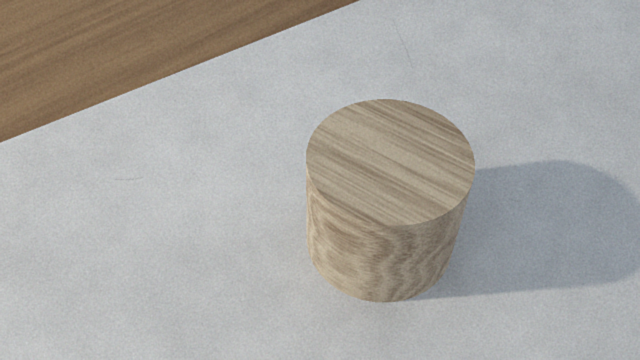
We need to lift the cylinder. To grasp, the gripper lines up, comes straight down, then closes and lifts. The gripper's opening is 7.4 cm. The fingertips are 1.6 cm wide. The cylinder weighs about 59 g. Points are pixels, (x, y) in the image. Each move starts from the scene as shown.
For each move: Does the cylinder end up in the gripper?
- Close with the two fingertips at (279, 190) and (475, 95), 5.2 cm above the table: No.
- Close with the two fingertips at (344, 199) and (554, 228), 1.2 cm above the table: No.
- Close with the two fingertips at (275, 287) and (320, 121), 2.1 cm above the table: No.
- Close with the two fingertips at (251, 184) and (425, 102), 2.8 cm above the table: No.
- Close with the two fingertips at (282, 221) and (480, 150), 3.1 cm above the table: Yes.
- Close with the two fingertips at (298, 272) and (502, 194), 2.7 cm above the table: Yes.
